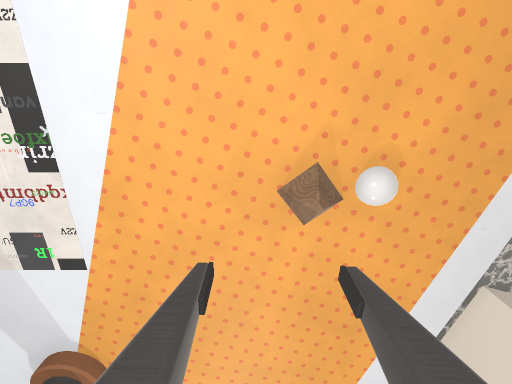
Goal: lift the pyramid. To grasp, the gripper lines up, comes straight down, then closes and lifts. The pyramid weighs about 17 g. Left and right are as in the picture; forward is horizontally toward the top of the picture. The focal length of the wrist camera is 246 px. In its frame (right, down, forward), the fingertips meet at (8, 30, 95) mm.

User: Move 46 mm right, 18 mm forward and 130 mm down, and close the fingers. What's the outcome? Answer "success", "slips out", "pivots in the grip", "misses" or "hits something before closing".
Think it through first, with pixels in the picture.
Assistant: Open fingertips: (291, 154) and (347, 155)
Their height above the table: 16 mm
Way in: clear.
Between the pads: nothing. They close 21 mm to the side of it.
Answer: misses

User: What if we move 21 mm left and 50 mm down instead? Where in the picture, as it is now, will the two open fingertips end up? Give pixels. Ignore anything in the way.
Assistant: (191, 213) and (274, 216)

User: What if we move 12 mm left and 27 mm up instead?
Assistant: (156, 331) and (328, 335)

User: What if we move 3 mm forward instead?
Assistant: (213, 263) and (339, 266)

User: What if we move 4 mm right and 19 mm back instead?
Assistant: (227, 308) and (344, 311)
